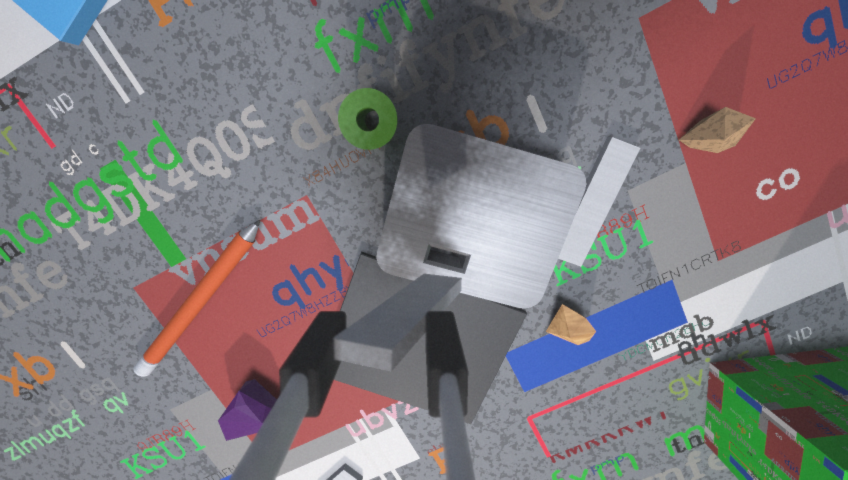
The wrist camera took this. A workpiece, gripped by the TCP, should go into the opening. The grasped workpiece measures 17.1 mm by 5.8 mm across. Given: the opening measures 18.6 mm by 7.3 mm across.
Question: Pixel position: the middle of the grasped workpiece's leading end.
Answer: x=442, y=282
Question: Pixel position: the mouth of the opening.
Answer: x=447, y=258
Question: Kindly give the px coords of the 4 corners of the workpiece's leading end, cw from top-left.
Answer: x=423, y=273, x=461, y=277, x=461, y=290, x=423, y=286
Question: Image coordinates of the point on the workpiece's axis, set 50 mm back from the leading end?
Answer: x=396, y=323
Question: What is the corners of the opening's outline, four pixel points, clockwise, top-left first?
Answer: x=431, y=247, x=466, y=256, x=462, y=270, x=427, y=260
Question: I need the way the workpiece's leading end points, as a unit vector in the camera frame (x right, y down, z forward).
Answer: [0.35, -0.14, 0.93]
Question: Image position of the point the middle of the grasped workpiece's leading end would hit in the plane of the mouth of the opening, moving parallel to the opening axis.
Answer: x=439, y=261
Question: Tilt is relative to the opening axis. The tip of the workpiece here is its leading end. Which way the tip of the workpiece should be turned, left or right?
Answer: It should be turned to the left.
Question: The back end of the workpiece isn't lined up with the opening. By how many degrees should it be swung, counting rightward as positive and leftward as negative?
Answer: +18.6°
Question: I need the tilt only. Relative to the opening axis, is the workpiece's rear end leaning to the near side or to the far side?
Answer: near side
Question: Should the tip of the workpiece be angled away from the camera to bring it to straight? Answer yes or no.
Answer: no
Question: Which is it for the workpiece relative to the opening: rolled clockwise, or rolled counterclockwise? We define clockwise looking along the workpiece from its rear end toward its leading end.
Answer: counterclockwise
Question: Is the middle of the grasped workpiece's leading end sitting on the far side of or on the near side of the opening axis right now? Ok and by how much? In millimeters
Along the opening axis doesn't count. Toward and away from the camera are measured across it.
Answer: far side, 0.8 mm
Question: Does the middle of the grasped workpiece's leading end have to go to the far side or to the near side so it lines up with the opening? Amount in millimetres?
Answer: near side, 0.8 mm
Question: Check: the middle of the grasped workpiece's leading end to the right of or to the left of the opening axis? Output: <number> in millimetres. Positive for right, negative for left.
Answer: -4.2
